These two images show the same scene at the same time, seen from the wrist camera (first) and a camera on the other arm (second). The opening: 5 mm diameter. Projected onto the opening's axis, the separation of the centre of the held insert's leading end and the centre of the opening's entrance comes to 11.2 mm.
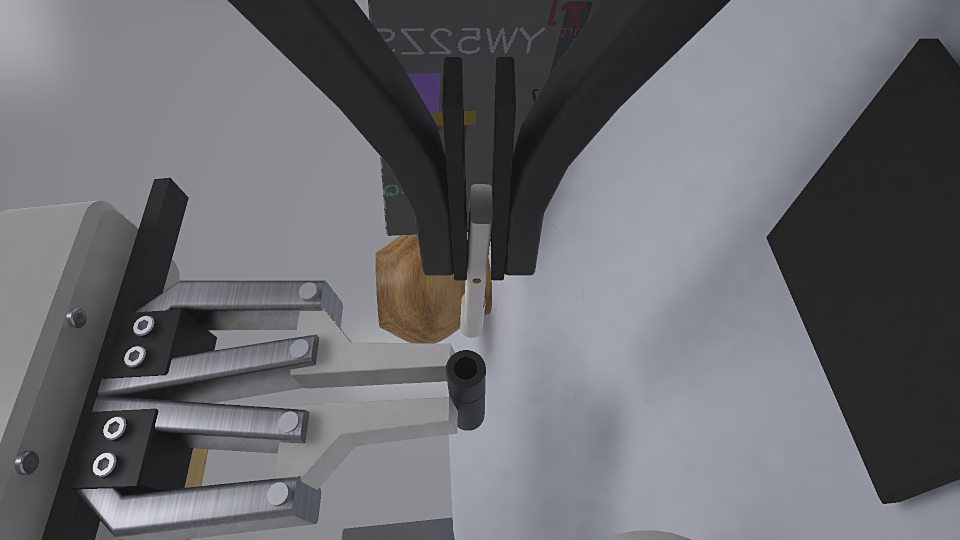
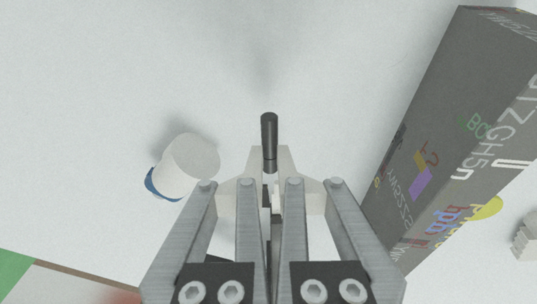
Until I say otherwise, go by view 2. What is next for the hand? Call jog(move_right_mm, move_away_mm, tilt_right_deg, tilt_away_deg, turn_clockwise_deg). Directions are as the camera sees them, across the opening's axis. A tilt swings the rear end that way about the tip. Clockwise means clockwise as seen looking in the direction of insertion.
jog(-3.9, -1.3, 0, -3, 0)
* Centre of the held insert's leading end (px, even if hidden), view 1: (471, 328)
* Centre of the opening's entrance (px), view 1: (465, 367)
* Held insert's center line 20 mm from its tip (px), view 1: (475, 280)
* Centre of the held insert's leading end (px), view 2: (277, 182)
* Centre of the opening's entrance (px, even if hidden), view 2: (270, 169)
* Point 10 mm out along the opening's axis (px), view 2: (270, 182)
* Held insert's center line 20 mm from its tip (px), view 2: (277, 203)
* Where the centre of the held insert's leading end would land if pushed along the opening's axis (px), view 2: (277, 167)
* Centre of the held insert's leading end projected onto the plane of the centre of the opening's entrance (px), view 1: (471, 350)
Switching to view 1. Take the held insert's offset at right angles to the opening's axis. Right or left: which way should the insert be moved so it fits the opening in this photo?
left
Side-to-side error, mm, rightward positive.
1.4 mm
